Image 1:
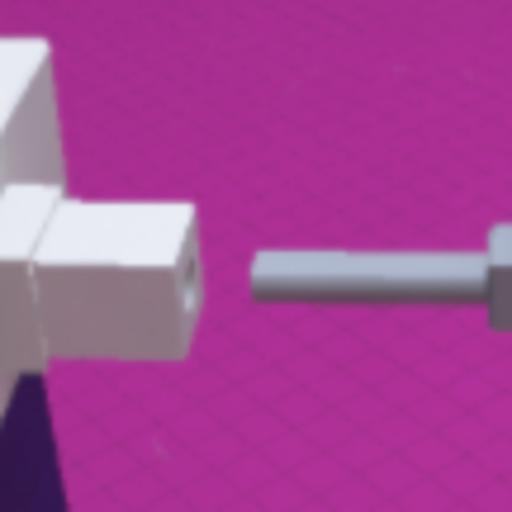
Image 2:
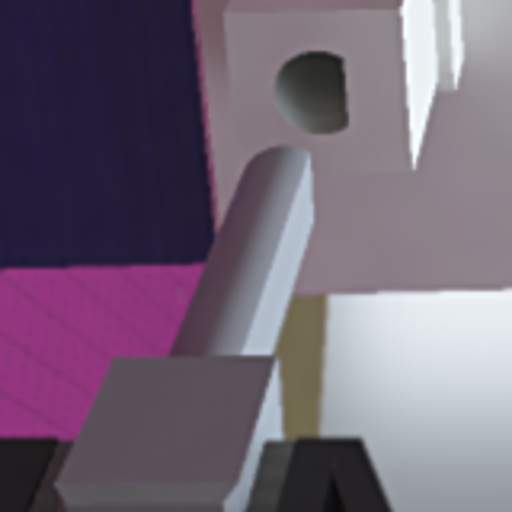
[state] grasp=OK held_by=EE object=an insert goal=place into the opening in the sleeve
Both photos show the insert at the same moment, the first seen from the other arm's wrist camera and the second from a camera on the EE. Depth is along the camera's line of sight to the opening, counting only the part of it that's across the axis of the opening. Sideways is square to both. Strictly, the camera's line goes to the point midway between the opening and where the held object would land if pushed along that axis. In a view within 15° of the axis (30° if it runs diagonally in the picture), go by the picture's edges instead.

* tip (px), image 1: (255, 276)
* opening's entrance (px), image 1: (189, 282)
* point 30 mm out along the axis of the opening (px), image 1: (363, 286)
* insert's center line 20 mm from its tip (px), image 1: (370, 277)
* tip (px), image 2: (285, 187)
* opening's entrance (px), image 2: (319, 93)
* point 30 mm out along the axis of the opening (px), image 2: (263, 234)
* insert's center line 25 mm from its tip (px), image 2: (239, 318)
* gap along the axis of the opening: 0.0106 m
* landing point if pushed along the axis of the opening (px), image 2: (304, 140)
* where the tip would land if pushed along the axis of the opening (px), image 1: (196, 274)
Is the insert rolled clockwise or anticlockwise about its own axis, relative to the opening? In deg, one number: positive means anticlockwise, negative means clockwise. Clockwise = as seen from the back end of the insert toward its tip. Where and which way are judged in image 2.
-2
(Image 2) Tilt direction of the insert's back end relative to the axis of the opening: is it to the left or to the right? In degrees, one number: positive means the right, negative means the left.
1
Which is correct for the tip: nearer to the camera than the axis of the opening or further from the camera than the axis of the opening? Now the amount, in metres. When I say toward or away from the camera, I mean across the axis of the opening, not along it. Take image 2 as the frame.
0.0060 m further
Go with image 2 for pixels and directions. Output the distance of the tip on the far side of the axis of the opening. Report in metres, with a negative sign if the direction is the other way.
0.0060
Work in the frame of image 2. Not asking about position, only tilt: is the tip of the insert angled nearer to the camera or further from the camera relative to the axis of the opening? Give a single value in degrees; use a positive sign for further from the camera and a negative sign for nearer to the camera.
1
